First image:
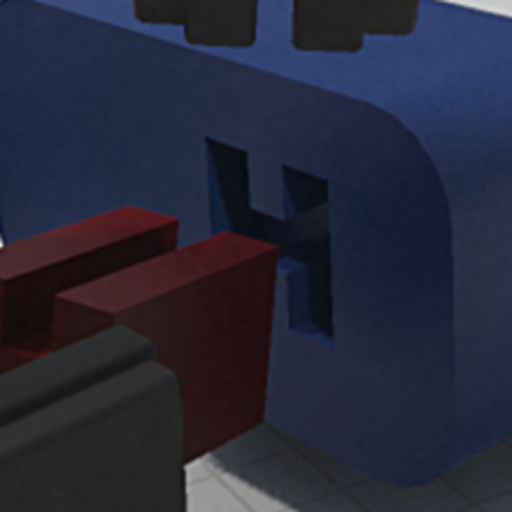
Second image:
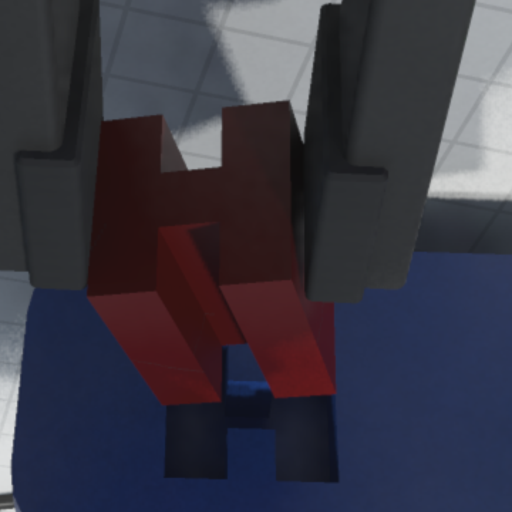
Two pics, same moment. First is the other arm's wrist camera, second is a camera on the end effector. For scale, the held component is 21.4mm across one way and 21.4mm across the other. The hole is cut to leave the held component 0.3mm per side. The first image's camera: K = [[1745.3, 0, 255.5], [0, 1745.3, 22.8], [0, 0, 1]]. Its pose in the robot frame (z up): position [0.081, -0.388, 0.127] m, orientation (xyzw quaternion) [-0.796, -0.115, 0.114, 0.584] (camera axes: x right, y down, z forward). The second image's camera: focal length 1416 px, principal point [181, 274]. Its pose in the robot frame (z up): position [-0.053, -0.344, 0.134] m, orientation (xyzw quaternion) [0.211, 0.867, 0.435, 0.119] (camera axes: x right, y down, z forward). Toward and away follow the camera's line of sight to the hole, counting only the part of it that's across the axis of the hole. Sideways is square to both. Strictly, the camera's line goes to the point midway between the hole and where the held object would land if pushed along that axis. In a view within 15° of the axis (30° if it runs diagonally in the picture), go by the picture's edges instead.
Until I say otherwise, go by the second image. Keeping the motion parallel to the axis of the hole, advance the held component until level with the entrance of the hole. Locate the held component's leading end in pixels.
[242, 375]
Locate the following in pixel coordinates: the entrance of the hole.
[251, 404]
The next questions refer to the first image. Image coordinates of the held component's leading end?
[195, 311]
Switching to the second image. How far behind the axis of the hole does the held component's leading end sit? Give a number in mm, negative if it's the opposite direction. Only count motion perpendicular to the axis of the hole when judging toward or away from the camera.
4.3
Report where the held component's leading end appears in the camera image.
[248, 319]
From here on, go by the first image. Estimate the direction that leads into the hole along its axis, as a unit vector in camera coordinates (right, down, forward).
[0.74, -0.23, 0.63]
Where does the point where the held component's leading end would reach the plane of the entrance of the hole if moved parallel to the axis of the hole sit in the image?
[275, 276]
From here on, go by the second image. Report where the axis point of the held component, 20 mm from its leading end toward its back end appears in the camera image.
[213, 245]
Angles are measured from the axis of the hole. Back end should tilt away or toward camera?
away
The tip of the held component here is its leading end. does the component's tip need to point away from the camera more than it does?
no
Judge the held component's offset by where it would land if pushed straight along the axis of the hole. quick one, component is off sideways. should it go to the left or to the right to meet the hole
to the right
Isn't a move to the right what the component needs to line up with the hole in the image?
Yes
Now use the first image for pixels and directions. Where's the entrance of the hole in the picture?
[268, 240]
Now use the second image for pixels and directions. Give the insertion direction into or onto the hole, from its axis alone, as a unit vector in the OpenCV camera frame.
[-0.02, 0.59, 0.80]
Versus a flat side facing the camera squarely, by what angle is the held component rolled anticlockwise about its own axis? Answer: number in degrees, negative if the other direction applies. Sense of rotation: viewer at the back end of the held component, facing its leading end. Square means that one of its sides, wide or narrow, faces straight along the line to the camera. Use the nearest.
-23.3
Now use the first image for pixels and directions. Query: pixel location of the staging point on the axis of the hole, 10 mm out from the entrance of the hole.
[206, 266]
